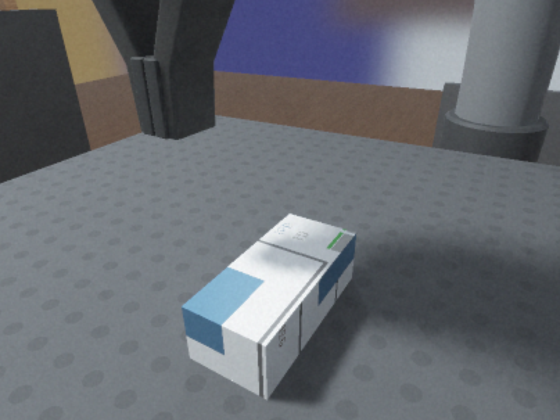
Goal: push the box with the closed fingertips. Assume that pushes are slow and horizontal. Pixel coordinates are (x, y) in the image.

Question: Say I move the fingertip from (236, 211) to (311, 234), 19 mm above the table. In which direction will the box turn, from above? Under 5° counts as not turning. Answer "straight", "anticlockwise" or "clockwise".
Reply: clockwise
